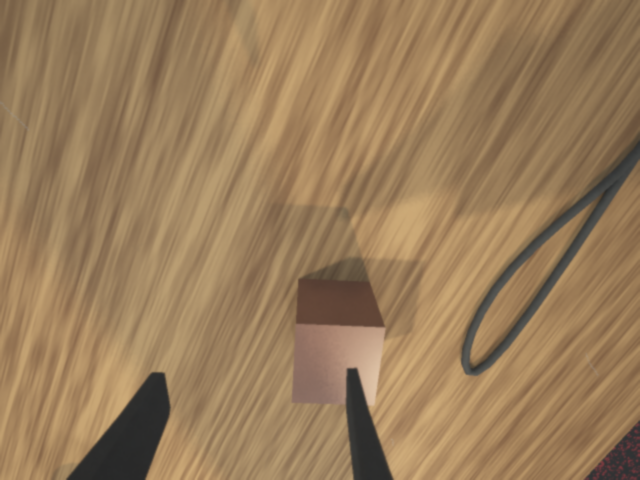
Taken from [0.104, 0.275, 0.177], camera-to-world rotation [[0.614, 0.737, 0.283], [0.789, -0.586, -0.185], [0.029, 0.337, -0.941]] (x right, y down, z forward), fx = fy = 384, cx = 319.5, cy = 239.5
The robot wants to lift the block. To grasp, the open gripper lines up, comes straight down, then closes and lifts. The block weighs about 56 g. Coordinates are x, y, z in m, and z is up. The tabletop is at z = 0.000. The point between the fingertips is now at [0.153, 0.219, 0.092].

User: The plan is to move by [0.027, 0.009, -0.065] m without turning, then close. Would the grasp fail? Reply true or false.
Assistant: false

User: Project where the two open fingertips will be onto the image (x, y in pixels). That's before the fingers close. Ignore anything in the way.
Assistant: [276, 313] and [384, 311]
